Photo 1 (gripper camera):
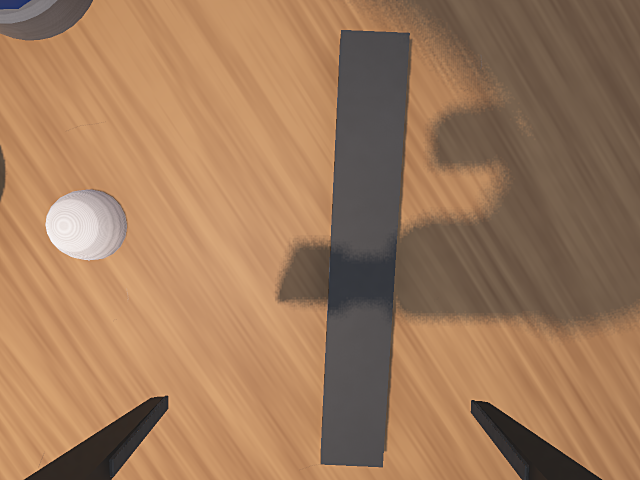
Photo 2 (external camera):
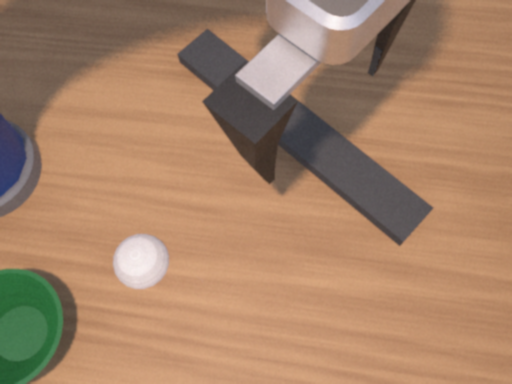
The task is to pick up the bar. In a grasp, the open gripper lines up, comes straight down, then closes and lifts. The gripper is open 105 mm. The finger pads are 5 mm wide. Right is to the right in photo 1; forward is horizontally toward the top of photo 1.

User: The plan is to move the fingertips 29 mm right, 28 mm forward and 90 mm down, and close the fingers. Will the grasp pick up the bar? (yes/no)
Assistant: yes

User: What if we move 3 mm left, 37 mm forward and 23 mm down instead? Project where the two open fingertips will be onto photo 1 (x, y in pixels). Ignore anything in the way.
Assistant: [185, 283] and [440, 286]

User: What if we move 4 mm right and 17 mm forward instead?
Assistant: [178, 353] and [483, 357]
